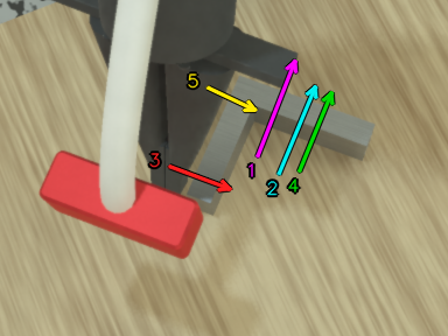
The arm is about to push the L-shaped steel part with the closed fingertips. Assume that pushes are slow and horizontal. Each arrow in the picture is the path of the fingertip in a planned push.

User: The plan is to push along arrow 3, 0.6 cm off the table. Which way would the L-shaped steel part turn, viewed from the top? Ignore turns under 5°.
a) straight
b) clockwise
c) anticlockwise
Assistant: c
